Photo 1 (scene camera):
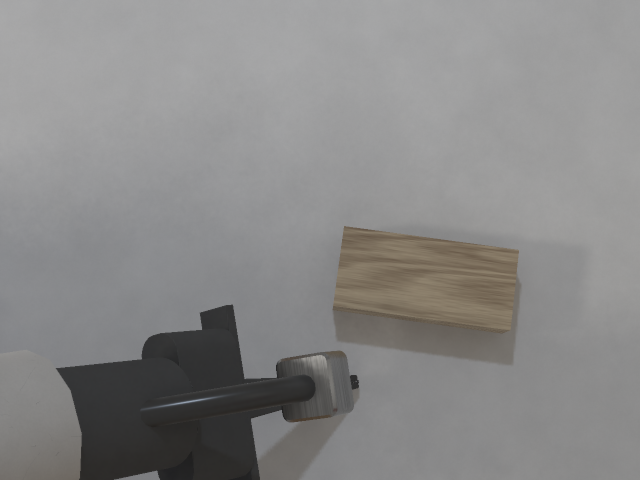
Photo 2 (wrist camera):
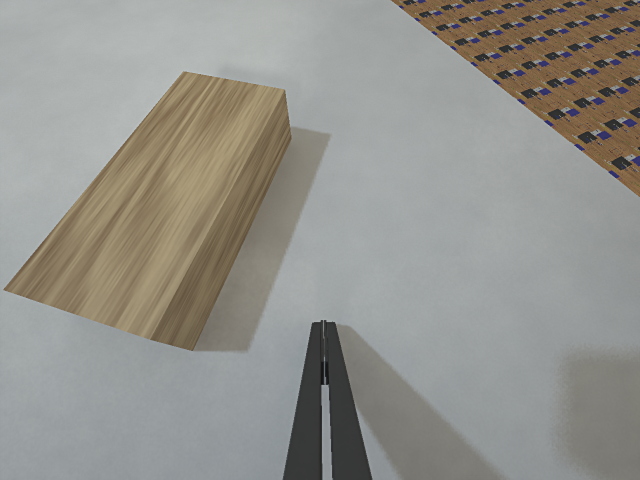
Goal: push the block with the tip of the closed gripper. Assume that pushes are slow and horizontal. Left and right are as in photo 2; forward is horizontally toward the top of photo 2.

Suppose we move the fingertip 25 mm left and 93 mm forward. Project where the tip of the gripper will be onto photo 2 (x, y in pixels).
[274, 143]

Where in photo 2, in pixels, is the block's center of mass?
[187, 193]

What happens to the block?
It slides, and turns counterclockwise by about 10° (seen from above).

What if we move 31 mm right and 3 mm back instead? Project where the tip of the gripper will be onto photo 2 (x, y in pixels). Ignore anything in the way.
[411, 337]
